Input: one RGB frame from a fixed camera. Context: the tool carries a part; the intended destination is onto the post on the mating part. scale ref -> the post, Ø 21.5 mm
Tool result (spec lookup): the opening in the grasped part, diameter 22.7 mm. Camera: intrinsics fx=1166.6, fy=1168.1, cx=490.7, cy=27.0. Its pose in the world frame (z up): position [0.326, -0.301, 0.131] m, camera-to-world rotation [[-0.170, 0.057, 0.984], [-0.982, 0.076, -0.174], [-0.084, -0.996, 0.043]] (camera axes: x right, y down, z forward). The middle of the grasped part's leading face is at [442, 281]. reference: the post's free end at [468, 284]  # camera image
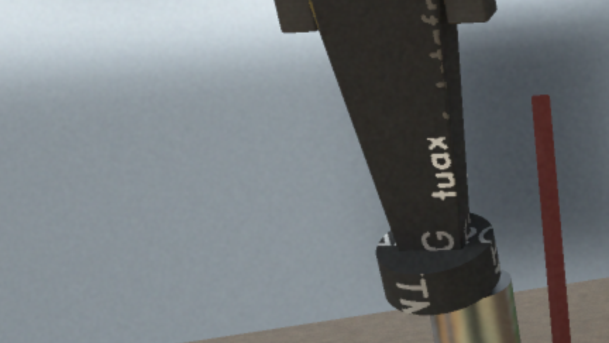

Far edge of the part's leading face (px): [438, 252]
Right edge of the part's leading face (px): [500, 269]
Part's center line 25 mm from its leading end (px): [424, 191]
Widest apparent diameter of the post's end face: 86 px
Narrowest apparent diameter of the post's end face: 33 px
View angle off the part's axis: 59°
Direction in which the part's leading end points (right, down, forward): [0.16, 0.93, 0.33]
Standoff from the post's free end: 2.5 mm
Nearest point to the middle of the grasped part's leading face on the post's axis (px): [467, 274]
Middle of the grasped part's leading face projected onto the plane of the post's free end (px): [444, 291]
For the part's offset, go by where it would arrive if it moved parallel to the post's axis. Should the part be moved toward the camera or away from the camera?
away from the camera
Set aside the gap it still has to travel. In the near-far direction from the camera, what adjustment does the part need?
Move it farther from the camera.
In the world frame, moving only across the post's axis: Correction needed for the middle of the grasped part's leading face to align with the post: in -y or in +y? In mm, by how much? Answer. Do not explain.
6.2 mm -y
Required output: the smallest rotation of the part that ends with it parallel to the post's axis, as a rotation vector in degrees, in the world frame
[3, 9, 0]
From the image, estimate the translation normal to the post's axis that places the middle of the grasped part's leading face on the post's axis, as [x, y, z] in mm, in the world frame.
[1.1, -6.2, 0.9]
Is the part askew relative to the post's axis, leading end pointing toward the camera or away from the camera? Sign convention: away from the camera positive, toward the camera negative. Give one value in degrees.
9
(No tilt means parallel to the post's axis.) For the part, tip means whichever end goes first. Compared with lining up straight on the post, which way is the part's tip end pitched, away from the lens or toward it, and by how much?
Away from the lens, 9°
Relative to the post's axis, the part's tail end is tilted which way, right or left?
Left
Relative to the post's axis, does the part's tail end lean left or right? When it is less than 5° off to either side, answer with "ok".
ok
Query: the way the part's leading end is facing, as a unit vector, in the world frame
[0.35, -0.15, -0.92]
